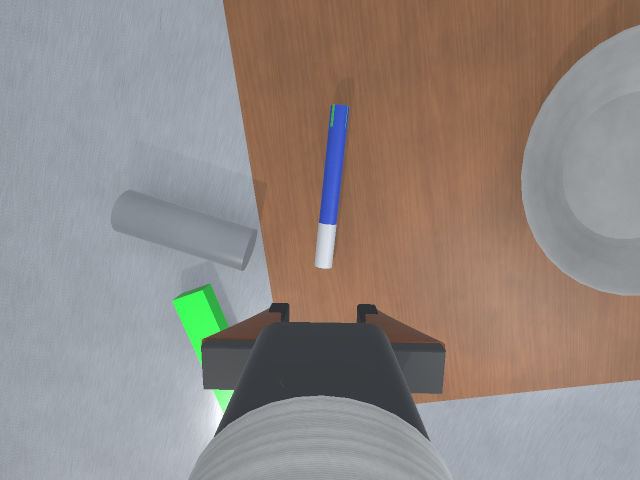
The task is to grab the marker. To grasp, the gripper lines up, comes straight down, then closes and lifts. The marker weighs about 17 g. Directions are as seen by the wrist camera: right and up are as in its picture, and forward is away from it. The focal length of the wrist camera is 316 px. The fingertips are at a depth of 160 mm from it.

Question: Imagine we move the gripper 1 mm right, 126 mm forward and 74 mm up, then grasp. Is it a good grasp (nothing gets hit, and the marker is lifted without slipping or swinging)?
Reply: Yes

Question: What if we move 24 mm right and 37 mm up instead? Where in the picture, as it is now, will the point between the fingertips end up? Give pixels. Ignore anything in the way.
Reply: (371, 240)

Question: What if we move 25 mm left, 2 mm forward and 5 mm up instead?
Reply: (273, 303)

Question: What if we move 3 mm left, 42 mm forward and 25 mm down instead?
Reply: (318, 337)

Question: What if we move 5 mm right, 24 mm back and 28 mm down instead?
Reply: (334, 392)

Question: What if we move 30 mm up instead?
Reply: (323, 255)

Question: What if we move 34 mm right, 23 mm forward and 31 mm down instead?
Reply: (380, 358)

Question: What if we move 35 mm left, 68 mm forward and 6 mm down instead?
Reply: (273, 299)

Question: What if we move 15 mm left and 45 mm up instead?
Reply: (293, 225)
